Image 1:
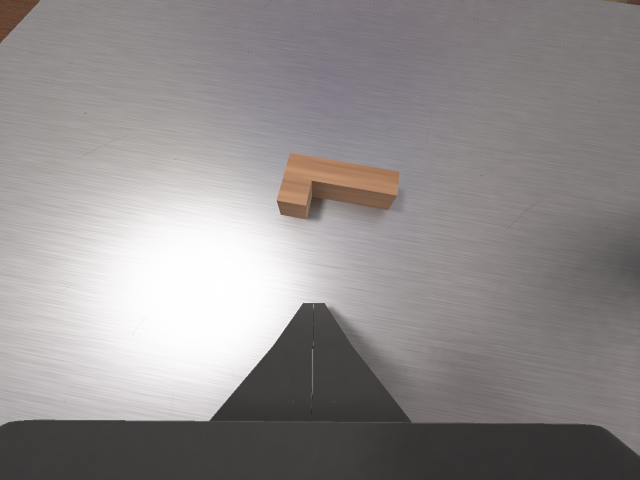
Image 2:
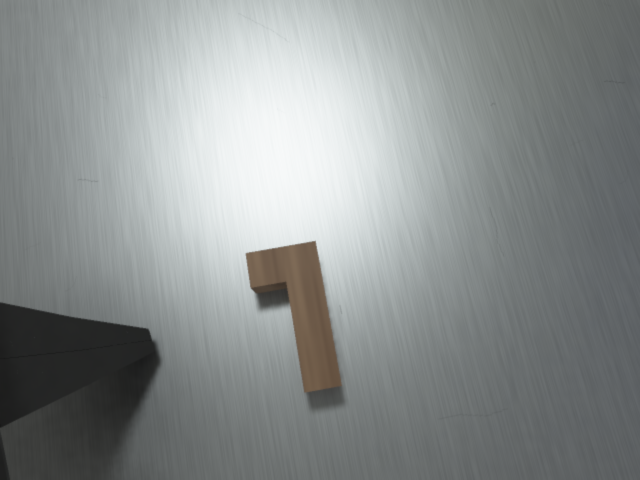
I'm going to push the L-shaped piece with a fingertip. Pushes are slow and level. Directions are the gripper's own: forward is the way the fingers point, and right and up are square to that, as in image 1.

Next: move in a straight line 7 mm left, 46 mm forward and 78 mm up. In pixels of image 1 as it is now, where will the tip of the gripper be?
[307, 172]

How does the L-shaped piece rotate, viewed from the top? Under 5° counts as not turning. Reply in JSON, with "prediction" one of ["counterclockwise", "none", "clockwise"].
{"prediction": "clockwise"}

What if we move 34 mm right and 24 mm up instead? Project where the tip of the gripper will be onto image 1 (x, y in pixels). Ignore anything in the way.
[376, 269]

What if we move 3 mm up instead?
[313, 304]

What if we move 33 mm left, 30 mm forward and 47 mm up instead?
[264, 218]
